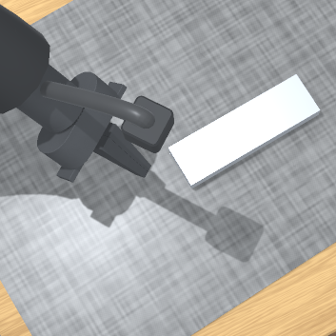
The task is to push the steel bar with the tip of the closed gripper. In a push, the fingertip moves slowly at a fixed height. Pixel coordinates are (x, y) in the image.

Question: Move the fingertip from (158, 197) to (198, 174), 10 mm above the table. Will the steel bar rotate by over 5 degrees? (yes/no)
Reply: no
